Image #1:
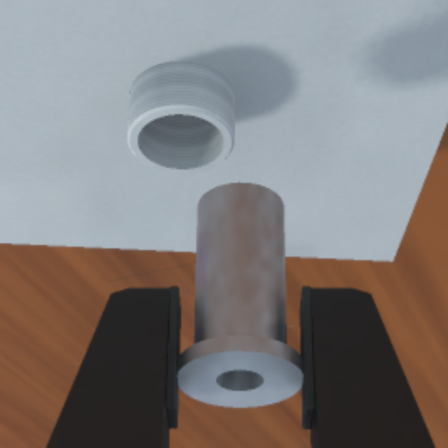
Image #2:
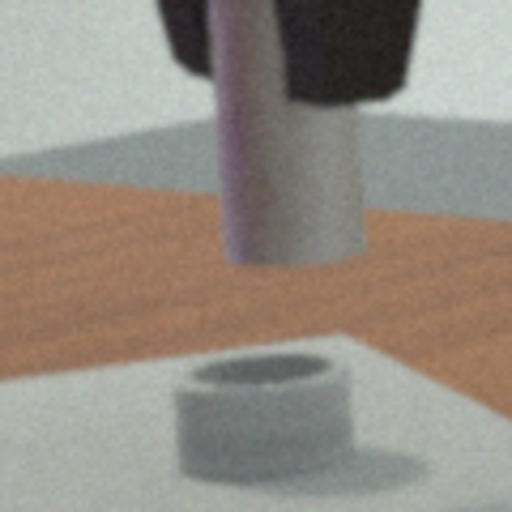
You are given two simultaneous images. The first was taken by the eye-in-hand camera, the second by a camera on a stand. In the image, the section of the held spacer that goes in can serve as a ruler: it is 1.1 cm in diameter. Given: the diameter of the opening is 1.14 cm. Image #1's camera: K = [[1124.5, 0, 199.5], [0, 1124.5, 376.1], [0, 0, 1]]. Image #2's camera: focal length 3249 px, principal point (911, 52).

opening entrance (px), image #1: (180, 142)
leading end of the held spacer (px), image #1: (240, 208)
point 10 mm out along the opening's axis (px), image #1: (178, 205)
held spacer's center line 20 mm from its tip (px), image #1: (240, 348)
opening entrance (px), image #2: (261, 370)
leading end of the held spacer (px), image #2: (295, 253)
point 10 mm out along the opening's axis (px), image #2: (253, 248)
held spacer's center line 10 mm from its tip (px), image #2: (288, 127)
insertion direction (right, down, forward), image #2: [0.03, 0.99, 0.13]
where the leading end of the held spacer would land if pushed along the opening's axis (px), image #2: (303, 386)
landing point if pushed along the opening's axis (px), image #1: (240, 141)
